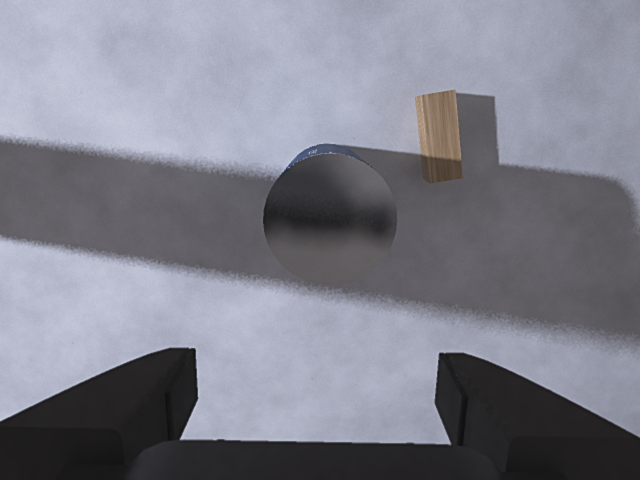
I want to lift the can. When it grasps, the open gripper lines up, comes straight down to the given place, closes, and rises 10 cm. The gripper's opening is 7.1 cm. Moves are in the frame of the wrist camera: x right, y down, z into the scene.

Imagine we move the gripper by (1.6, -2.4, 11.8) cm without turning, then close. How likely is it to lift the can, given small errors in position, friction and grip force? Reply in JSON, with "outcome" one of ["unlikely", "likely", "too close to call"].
{"outcome": "unlikely"}
